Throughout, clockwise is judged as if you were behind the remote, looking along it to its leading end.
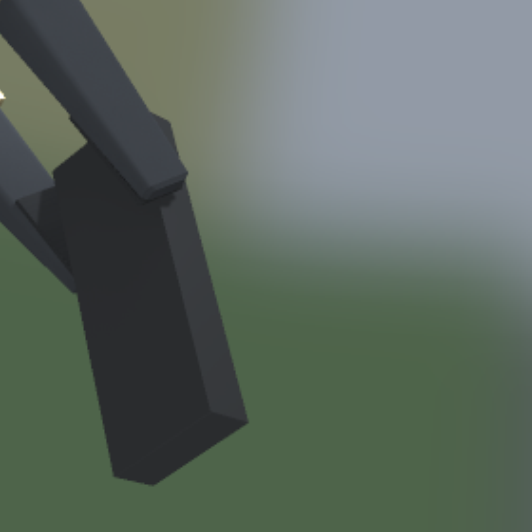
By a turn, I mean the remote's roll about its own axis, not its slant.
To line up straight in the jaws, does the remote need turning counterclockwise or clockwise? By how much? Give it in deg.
Clockwise, 18°

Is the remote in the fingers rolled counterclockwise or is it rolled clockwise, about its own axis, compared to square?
Counterclockwise
